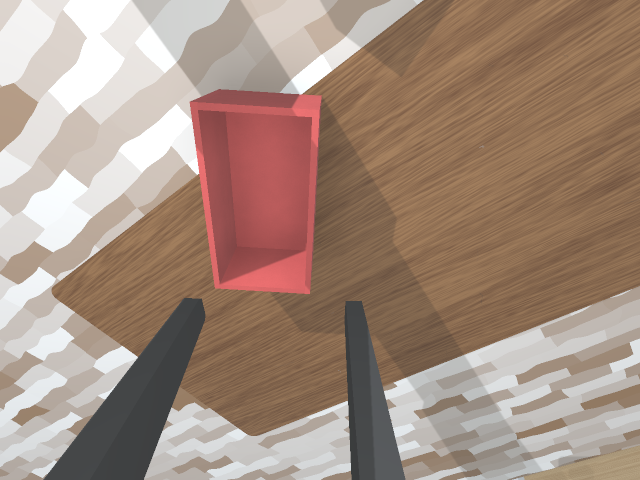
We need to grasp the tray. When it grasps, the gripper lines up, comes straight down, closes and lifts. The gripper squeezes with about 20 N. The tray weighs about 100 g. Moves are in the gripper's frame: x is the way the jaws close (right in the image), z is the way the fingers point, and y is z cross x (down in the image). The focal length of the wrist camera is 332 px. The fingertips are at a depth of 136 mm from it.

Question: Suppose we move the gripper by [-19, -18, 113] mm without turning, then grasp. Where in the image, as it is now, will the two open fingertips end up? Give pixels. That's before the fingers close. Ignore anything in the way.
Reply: [224, 171] and [310, 172]

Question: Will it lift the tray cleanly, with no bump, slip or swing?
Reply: No.

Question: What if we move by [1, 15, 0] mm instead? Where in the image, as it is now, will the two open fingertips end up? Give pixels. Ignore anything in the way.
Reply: [213, 332] and [347, 335]

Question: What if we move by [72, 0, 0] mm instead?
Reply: [378, 309] and [523, 312]
